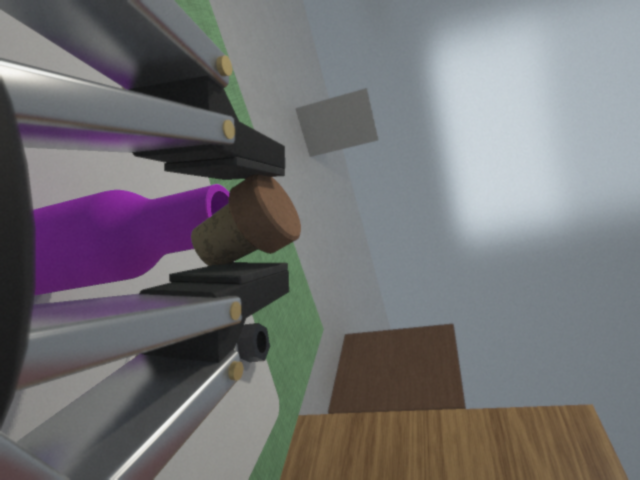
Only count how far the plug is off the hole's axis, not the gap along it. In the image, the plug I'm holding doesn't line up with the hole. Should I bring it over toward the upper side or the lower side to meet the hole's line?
upper
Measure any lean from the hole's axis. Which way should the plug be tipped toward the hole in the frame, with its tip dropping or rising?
rising
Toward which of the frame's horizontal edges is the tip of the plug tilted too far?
Toward the bottom edge
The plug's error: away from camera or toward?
Toward the camera.
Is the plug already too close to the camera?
Yes
